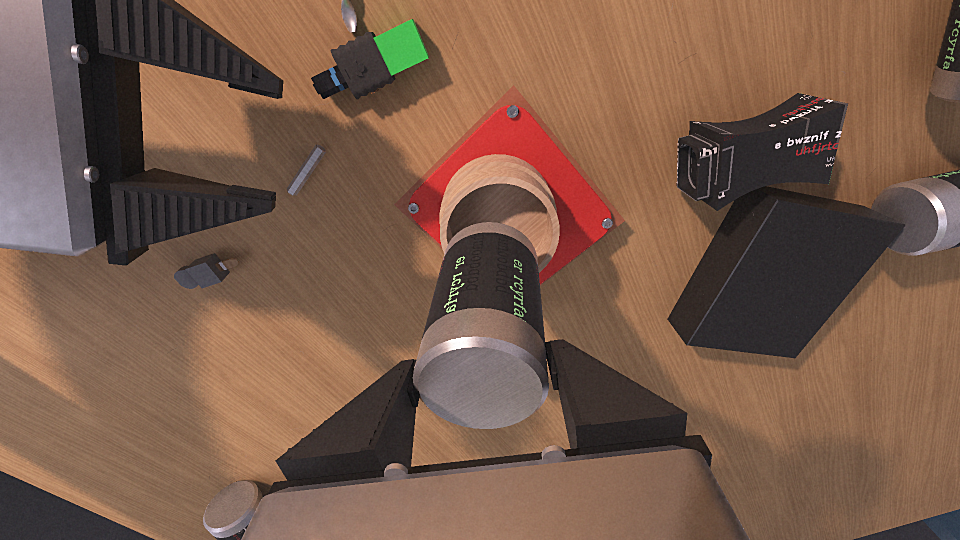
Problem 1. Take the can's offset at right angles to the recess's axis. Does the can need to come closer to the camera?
Yes.
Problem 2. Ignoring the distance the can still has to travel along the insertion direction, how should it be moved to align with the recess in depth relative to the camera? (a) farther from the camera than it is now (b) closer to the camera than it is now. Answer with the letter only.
b
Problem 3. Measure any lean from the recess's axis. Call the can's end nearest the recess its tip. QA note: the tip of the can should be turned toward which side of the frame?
Left
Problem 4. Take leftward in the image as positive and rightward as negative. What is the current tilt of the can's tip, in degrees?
-4°
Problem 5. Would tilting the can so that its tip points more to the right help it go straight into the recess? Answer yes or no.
no
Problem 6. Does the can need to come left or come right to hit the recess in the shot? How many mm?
Right, 5 mm
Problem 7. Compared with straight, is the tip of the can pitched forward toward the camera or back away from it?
The tip is pitched forward toward the camera.
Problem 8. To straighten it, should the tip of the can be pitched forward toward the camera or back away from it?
The tip should be pitched back away from the camera.
